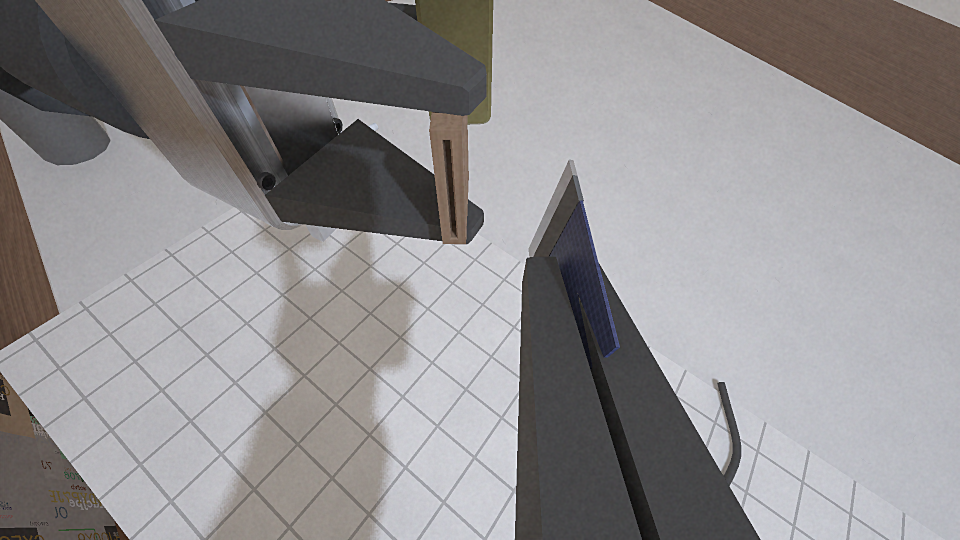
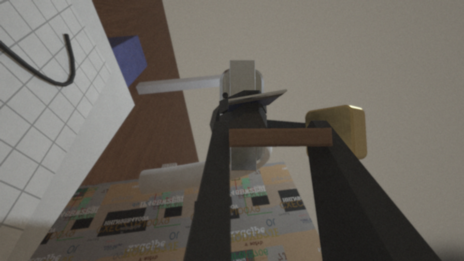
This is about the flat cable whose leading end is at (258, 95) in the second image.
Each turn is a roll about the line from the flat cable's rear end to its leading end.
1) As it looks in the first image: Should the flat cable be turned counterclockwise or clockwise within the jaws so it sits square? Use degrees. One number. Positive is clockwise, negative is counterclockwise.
-9.6
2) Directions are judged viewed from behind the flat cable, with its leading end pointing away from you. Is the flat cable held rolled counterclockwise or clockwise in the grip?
Clockwise
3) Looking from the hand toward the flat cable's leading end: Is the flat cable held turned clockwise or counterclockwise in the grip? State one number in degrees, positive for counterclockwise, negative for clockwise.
-9.6
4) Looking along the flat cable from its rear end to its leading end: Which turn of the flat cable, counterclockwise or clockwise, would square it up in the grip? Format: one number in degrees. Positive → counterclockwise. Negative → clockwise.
9.6
